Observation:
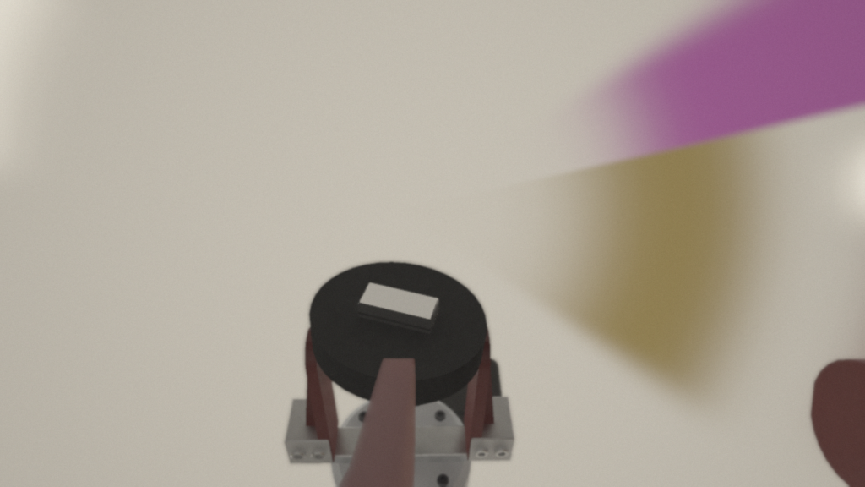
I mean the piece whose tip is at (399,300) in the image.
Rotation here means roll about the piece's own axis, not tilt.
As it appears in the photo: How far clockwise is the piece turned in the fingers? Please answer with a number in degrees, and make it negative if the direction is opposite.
16
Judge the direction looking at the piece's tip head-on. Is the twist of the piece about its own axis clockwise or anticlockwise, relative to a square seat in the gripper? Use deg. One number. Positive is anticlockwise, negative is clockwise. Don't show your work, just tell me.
-16
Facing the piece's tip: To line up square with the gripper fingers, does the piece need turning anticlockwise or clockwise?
anticlockwise
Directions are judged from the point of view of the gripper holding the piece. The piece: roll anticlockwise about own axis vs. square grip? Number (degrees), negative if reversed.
16
